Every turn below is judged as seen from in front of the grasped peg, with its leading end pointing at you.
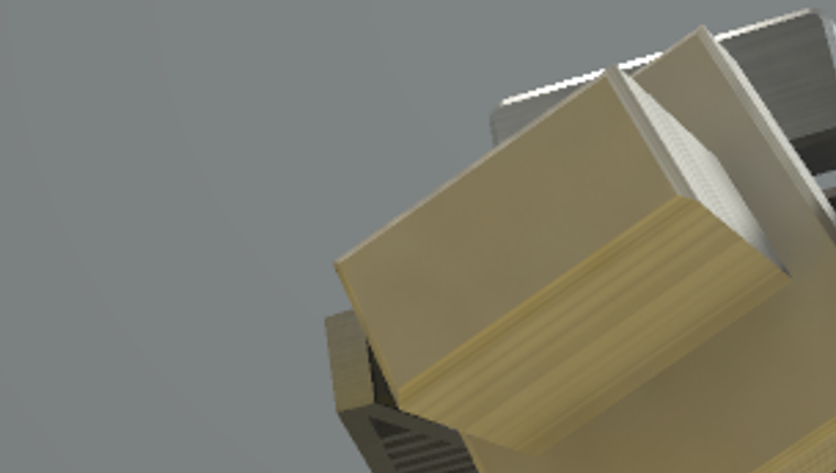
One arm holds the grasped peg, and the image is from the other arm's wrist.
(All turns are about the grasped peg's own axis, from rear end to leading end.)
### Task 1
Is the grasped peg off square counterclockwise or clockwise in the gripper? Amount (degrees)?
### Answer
19 degrees counterclockwise
